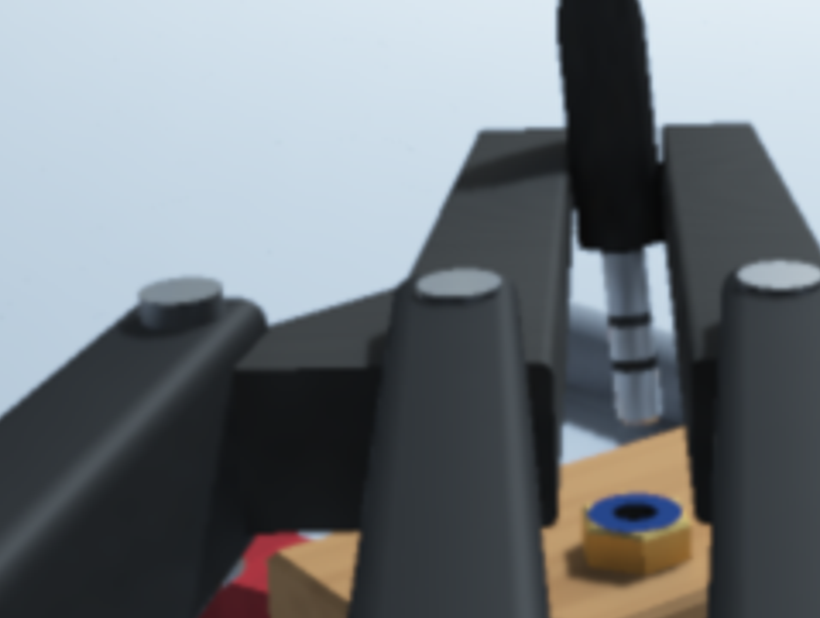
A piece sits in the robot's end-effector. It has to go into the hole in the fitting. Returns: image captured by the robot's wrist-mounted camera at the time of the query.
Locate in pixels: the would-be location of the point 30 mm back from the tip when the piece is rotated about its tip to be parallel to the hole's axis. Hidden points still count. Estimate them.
[630, 40]
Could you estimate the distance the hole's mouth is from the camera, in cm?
15.4 cm
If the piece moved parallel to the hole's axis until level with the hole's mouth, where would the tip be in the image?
[643, 533]
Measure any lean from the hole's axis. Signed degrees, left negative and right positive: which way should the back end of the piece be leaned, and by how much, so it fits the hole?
+4°
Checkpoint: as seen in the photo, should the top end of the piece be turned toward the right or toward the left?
right
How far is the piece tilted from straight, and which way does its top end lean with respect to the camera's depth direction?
7 degrees, top end away from the camera
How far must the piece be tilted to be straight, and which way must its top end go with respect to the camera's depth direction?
7 degrees, top end toward the camera
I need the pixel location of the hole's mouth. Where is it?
[635, 512]
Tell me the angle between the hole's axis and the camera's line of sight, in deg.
67 deg
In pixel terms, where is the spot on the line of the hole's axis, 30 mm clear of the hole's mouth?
[625, 152]
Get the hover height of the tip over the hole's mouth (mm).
9 mm
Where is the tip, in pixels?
[640, 420]
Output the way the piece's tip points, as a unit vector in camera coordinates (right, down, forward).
[0.10, 0.99, 0.08]
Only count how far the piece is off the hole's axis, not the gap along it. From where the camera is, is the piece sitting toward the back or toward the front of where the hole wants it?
front
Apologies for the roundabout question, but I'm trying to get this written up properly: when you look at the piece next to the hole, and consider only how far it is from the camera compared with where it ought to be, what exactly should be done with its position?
Move it farther from the camera
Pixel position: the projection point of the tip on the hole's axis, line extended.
[632, 402]
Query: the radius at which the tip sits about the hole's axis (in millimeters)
4 mm
